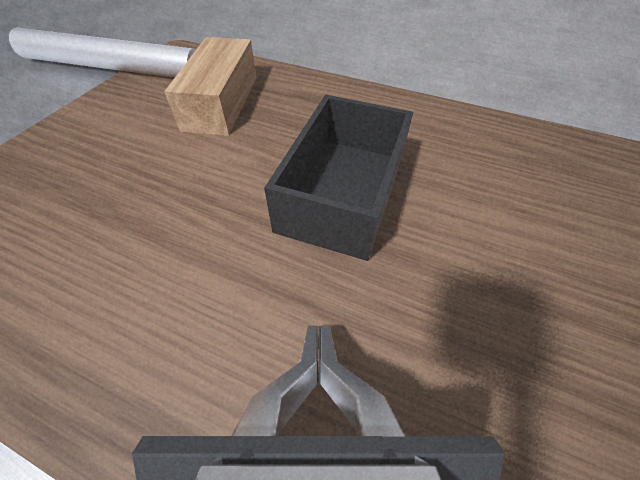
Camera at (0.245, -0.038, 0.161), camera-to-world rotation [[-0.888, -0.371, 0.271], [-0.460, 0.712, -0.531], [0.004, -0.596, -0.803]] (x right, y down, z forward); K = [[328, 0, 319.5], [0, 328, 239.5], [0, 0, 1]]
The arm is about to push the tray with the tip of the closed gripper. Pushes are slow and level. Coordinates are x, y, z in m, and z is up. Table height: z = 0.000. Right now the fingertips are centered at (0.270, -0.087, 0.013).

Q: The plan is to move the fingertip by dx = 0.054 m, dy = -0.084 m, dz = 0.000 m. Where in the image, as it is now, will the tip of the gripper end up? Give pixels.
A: (304, 184)

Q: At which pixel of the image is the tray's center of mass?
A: (344, 175)

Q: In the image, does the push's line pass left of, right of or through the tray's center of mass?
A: Left of it

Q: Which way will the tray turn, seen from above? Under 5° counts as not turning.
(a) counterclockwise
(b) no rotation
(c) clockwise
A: c

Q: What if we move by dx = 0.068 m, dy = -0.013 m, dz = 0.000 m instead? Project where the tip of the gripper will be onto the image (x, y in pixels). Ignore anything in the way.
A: (218, 258)
